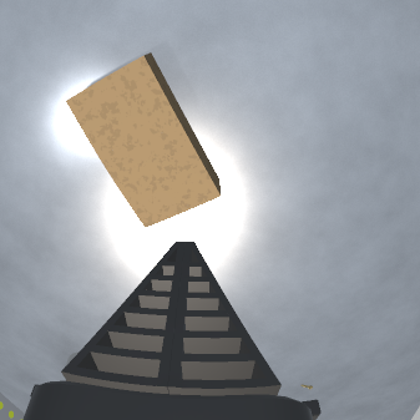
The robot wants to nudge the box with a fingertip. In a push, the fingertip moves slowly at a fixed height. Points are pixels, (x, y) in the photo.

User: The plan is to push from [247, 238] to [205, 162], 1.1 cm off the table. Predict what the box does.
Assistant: It slides, and turns counterclockwise by about 15° (seen from above).
